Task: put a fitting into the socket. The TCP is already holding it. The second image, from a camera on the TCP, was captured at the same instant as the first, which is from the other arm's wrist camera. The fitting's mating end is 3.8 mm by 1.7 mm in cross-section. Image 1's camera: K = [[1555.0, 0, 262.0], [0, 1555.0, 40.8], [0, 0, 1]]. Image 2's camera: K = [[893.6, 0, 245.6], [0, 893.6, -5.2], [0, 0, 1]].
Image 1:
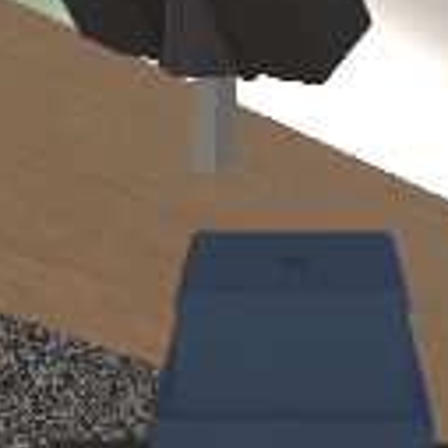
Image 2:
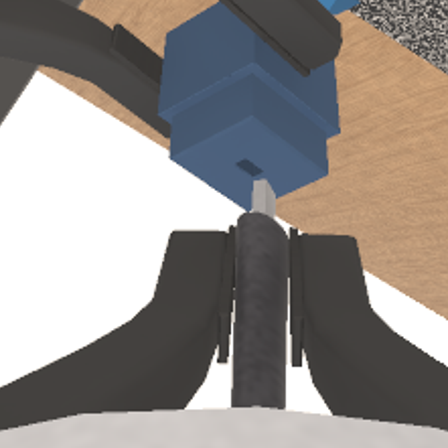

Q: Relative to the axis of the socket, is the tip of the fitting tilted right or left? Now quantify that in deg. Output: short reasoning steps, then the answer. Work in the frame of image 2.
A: Tip at (264, 187)
20 mm back along its center line: (260, 341)
If it were straight, that would be at (265, 339)
The difference has a component of 5.0 px left
At about 8.99 px/mm, that's 5.0 / 8.99 = 0.6 mm
Its back end leans asin(0.6 / 20) = 2° that way, so its tip points right
Final answer: right, 2°
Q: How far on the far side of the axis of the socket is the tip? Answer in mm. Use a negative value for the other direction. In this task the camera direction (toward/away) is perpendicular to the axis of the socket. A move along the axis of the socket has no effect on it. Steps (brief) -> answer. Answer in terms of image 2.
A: Image 2: tip at (264, 187), socket at (249, 168)
Image 1: tip at (212, 168), socket at (292, 259)
Let g be the gap along the axis, d the offset away from image 2's camera, and s the offset to the right in image 2
s ≈ 2.0 mm
In image 2 it looks 2.3 mm out along the axis: 0.81 g + 0.58 d - 0.01 s = 2.3
In image 1 it looks -5.2 mm across the axis (right is positive): 0.63 d - 0.77 s = -5.2
Solving: g = 7.0 mm, d = -5.8 mm
Final answer: -5.8
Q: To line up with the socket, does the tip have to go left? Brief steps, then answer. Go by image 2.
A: Tip at (264, 187), socket at (249, 168)
Gap along the axis ≈ 7.0 mm
Pushed straight in, it lands at (264, 143)
Its miss has a component of 14.7 px right
Scale that way ≈ 7.4 px/mm
Offset = 14.7 / 7.4 = 2.0 mm
Final answer: yes
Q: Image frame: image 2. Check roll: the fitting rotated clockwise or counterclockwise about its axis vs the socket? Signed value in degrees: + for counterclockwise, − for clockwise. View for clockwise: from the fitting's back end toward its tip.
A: -20
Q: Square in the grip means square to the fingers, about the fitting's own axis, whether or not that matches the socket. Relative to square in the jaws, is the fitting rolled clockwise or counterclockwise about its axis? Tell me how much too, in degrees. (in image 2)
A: counterclockwise, 20°
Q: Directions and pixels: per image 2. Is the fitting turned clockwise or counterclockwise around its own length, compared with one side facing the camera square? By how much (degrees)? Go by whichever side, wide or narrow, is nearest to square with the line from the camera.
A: Hard to tell from this view: somewhere between 5° counterclockwise and 34° counterclockwise. A closer look or another angle would help.
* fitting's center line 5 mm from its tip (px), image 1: (215, 92)
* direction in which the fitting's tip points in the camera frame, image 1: [-0.04, 0.99, 0.12]
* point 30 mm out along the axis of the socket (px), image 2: (247, 389)
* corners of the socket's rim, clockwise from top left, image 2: (234, 164), (245, 159), (264, 172), (253, 178)
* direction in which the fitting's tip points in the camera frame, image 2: [0.04, -0.71, 0.71]
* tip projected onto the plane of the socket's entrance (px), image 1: (213, 271)
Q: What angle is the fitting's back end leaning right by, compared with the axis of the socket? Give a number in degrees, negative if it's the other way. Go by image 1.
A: 2
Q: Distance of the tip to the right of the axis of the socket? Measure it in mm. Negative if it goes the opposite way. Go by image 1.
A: -5.3
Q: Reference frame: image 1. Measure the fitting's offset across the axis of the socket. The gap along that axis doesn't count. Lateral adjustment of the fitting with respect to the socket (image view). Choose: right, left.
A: Right
